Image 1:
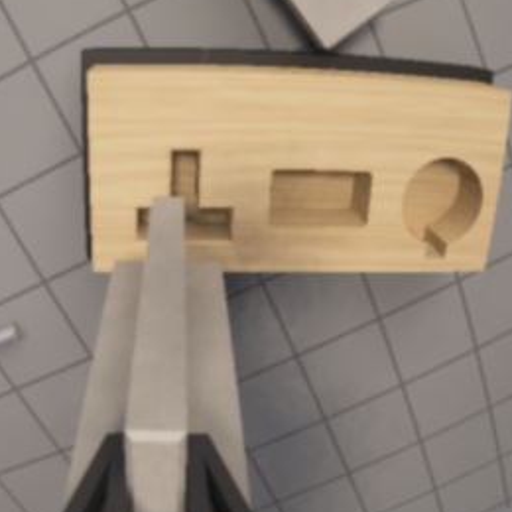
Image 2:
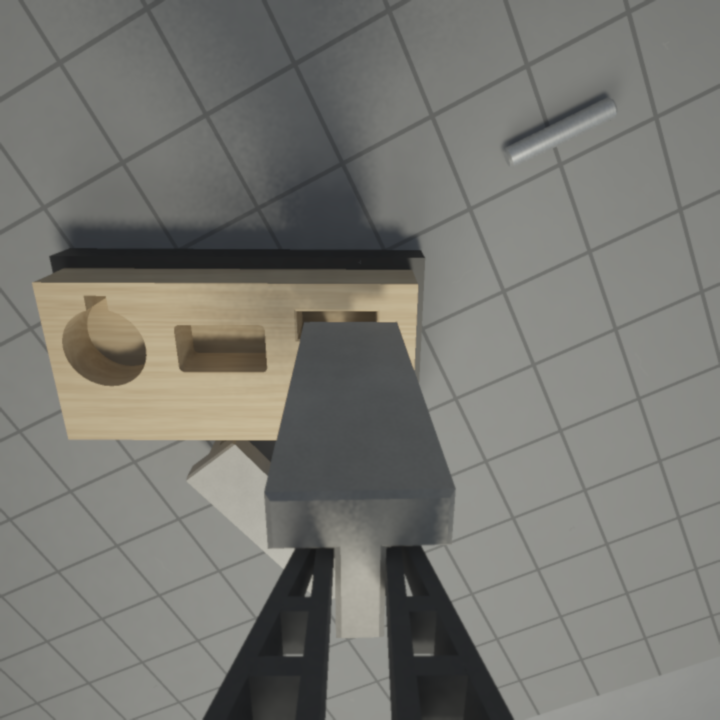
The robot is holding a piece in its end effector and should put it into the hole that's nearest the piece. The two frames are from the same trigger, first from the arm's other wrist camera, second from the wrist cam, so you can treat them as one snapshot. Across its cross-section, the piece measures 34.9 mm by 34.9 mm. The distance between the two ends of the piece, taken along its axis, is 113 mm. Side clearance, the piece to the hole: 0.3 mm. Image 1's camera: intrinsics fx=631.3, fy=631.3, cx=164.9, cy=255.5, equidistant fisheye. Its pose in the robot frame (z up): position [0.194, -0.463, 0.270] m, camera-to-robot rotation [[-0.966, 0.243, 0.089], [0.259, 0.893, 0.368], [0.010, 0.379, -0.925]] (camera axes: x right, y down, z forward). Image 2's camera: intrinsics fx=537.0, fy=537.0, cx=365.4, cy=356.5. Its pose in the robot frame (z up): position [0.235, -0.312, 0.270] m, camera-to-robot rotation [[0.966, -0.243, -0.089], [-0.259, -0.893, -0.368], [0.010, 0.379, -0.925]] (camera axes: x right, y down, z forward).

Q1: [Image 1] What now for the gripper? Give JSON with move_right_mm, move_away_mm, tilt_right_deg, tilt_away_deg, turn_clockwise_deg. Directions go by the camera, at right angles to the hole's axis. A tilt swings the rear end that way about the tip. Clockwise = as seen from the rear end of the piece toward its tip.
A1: {"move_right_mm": 7.3, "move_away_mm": -5.9, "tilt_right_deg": 2, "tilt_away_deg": -2, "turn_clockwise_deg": 0}
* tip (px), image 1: [167, 245]
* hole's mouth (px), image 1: [184, 197]
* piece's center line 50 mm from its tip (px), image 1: [164, 324]
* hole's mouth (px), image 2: [337, 349]
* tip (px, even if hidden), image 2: [351, 364]
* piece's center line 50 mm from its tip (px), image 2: [353, 422]
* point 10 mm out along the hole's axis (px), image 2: [336, 358]
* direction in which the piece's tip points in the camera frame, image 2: [-0.04, -0.34, 0.94]
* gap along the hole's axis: 32.5 mm
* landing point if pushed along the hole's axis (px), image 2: [352, 335]
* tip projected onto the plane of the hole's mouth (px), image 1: [166, 214]
